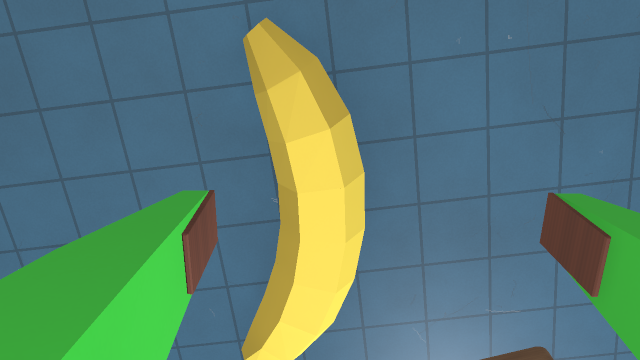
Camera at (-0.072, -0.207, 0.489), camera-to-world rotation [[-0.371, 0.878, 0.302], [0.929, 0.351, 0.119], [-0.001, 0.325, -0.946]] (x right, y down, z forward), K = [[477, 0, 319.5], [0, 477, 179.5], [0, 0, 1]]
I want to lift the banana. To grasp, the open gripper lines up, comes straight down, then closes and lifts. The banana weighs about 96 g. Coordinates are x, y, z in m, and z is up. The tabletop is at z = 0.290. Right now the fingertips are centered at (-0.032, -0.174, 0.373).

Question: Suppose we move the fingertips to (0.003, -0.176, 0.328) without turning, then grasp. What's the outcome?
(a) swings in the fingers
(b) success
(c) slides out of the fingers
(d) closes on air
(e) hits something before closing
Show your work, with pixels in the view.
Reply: Open fingertips: (207, 244) and (437, 246)
Their height above the table: 0.038 m
Way in: clear.
Between the pads: nothing. They close 0.007 m short of it.
Answer: d

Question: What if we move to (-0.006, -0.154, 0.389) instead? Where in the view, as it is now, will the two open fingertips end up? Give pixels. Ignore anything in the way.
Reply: (244, 354) and (584, 357)

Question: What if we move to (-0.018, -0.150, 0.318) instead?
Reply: (294, 210) and (516, 212)
